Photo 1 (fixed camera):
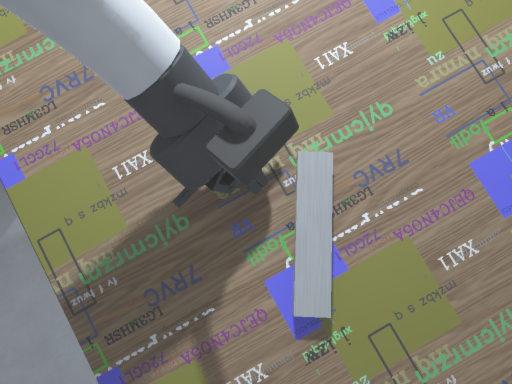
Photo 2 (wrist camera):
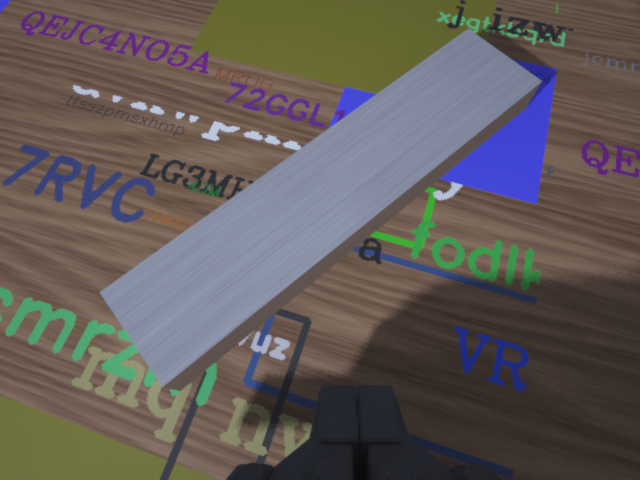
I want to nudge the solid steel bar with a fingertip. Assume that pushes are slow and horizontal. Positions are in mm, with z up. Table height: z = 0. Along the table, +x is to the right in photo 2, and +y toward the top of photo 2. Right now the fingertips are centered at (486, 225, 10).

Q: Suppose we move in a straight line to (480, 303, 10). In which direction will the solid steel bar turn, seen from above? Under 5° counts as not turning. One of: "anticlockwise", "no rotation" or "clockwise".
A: clockwise
